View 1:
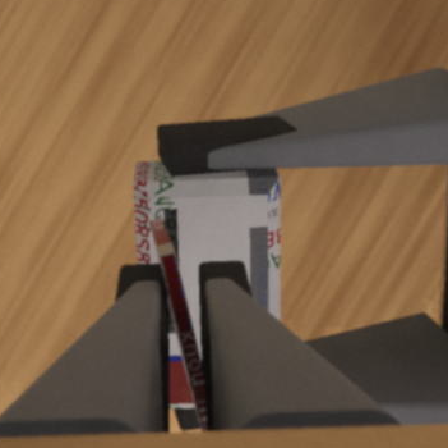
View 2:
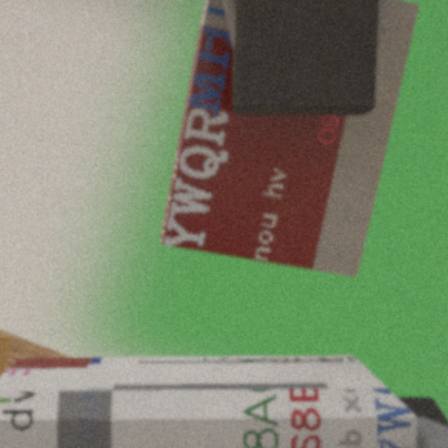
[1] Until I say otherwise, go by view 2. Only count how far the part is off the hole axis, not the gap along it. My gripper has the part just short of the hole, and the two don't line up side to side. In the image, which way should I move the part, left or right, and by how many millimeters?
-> Left, 2.3 mm

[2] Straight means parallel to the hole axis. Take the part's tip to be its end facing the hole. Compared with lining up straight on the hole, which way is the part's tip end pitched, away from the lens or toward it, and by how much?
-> Away from the lens, 4°

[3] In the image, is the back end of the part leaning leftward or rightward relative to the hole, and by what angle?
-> Rightward, 12°

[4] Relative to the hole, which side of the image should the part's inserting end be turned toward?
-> Right

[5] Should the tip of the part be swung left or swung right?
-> It should be swung right.
